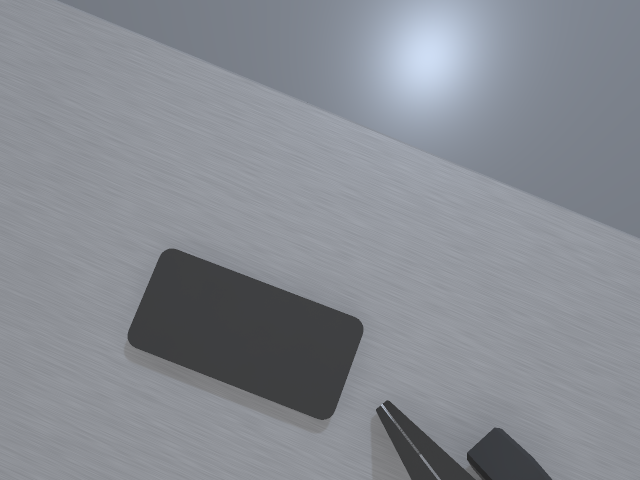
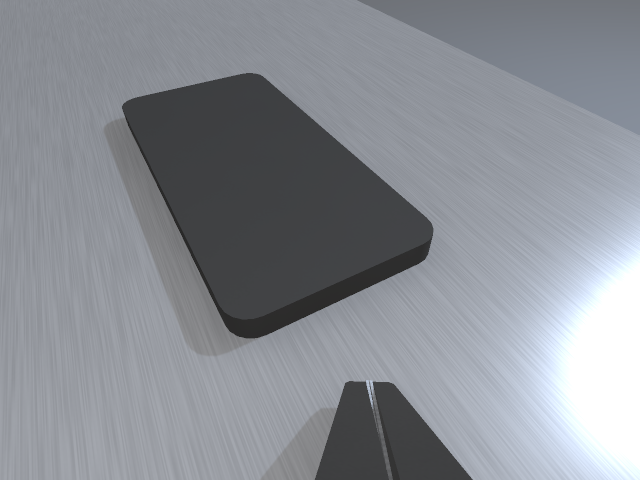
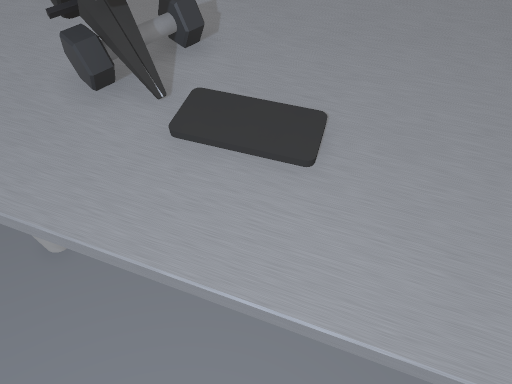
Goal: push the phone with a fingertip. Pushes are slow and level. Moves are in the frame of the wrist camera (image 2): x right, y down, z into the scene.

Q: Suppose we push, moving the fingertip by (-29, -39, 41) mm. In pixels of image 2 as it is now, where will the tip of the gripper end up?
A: (271, 232)

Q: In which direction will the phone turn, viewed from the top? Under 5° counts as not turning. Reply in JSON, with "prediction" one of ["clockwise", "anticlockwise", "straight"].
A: {"prediction": "straight"}

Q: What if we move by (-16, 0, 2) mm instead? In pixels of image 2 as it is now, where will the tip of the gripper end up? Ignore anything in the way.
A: (306, 385)

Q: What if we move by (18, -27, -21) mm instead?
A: (471, 289)
